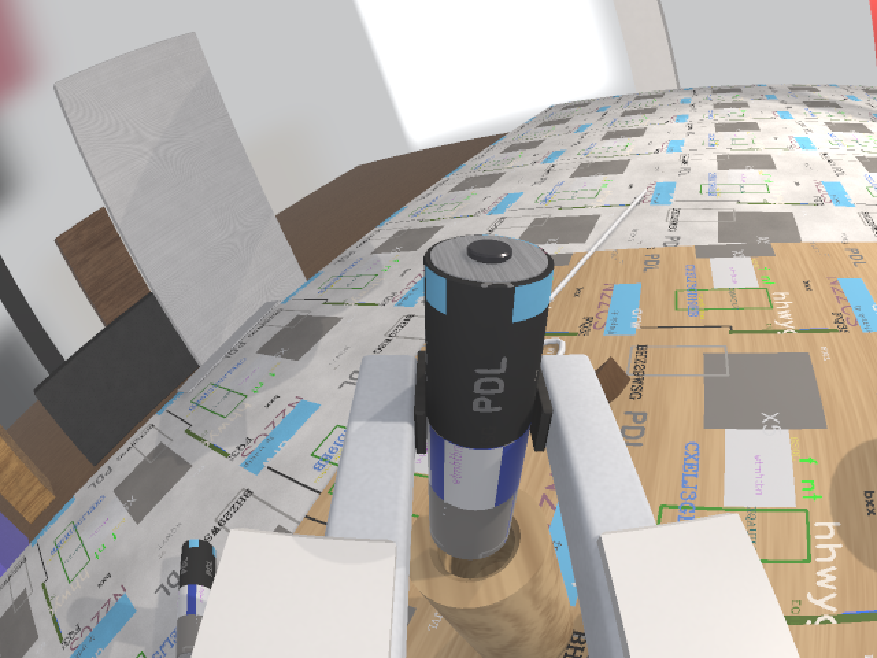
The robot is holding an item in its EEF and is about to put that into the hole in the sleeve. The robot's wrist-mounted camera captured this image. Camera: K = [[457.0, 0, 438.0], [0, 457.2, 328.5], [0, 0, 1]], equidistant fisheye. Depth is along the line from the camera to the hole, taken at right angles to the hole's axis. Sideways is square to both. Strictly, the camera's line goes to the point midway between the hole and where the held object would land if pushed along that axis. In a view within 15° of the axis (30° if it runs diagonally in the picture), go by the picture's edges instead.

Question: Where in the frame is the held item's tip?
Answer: [469, 526]
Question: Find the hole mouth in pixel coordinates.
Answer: [474, 540]
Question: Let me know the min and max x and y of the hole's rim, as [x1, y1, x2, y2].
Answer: [435, 507, 513, 575]
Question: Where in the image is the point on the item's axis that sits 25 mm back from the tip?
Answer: [475, 454]
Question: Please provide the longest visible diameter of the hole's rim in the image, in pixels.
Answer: 80
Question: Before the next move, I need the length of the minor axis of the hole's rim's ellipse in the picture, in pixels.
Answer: 65
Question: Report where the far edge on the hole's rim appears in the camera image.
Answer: [459, 513]
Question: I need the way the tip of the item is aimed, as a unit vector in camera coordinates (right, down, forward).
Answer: [0.00, 0.85, 0.53]
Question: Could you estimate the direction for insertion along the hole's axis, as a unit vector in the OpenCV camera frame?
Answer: [0.32, 0.80, 0.50]
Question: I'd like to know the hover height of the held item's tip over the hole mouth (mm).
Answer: 5.4
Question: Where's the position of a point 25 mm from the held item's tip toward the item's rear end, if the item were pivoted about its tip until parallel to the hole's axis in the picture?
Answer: [434, 459]
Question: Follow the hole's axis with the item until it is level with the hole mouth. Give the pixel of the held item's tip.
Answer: [475, 537]
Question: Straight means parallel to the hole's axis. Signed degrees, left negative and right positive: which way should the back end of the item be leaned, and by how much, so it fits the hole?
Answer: -17°
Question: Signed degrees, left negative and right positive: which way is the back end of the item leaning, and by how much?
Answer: +17°
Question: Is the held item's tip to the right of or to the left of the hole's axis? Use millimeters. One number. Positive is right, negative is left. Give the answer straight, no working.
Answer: 0.7
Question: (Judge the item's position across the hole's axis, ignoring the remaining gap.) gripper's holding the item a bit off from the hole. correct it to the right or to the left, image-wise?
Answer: to the left
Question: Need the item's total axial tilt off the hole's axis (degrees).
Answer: 18
